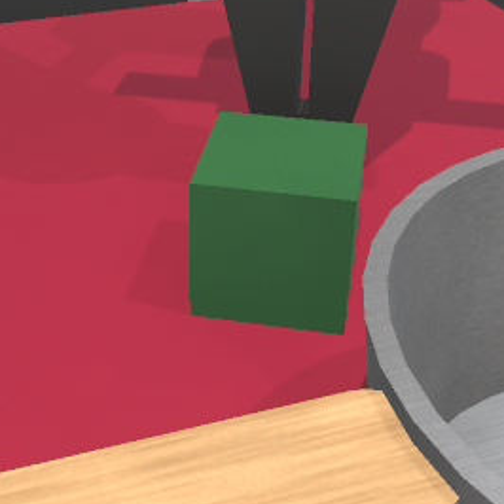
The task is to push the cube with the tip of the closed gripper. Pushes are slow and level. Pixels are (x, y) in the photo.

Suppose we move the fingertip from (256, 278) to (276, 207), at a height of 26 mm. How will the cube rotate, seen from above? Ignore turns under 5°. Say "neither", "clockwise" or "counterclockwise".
neither
